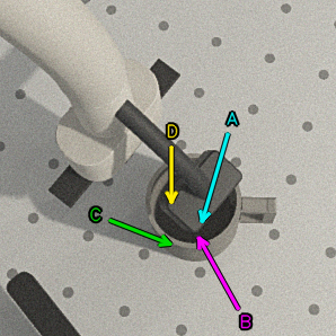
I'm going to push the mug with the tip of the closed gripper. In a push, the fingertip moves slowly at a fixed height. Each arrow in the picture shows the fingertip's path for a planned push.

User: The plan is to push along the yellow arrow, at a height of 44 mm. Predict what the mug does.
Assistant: It slides, and turns counterclockwise by about 40° (seen from above).
